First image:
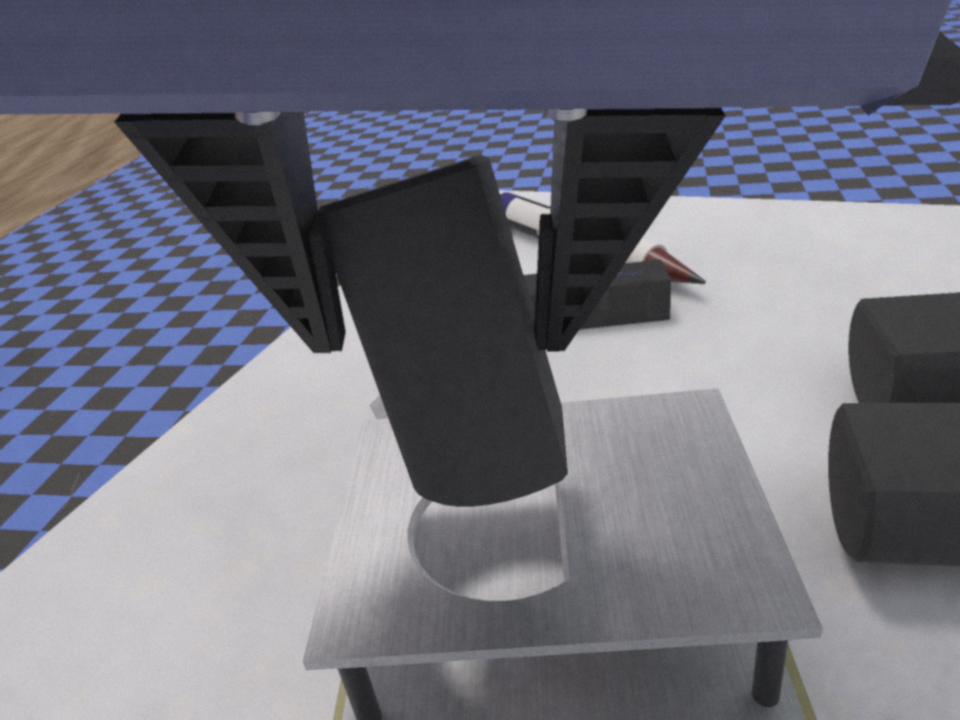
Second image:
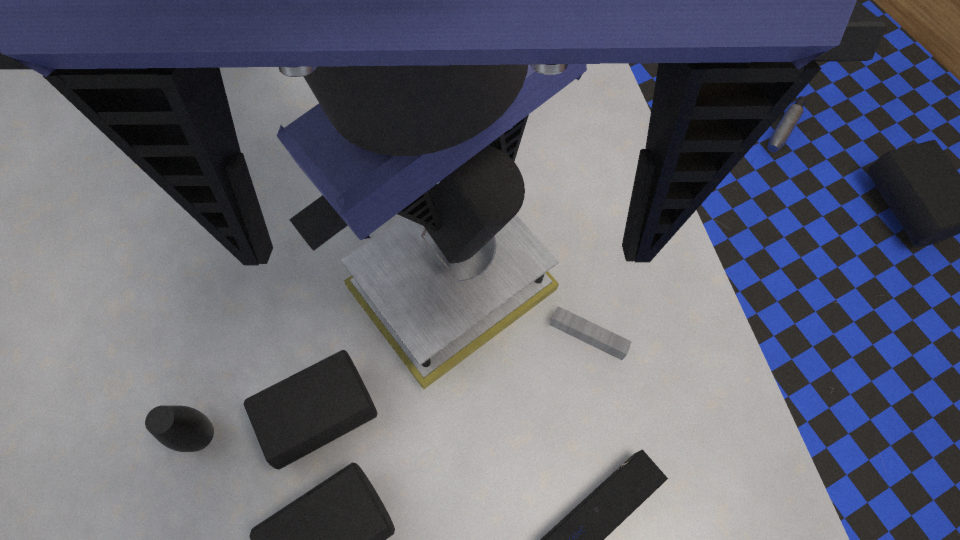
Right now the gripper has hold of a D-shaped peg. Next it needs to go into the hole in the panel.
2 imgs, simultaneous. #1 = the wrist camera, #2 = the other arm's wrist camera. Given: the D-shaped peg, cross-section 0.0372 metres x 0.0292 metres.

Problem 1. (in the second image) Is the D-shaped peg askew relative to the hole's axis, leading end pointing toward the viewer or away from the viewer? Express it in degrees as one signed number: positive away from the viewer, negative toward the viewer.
8
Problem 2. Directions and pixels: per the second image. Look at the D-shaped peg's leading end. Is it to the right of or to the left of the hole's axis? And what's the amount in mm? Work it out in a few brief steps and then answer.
Leading end at [447, 227], hole at [457, 245]
Gap along the axis ≈ 19.2 mm
Pushed straight in, it lands at [449, 244]
Its miss has a component of 8.7 px to the left
Scale that way ≈ 1.96 px/mm
Offset = 8.7 / 1.96 = 4.4 mm
Final answer: left, 4.4 mm
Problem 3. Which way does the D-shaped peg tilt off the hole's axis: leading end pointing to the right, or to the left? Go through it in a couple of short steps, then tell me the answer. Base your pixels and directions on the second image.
Leading end at [447, 227]
50 mm back along its center line: [481, 185]
If it were straight, that would be at [443, 170]
The difference has a component of 36.8 px to the right
At about 2.45 px/mm, that's 36.8 / 2.45 = 15.0 mm
Its rear end leans asin(15.0 / 50) = 17° that way, so its leading end points to the left
Final answer: left
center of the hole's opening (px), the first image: [504, 521]
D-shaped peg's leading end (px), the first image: [510, 456]
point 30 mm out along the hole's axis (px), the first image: [485, 401]
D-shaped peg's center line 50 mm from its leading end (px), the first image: [425, 190]
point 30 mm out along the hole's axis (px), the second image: [456, 217]
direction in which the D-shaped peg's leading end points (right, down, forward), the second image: [-0.32, 0.28, 0.90]
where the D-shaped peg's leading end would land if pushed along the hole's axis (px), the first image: [520, 531]
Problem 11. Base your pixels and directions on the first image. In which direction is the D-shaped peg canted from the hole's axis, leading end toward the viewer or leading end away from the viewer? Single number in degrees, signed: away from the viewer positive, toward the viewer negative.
-17
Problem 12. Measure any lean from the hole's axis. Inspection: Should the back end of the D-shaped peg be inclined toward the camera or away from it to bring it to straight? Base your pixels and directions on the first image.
The back end should be inclined 17° toward the camera.
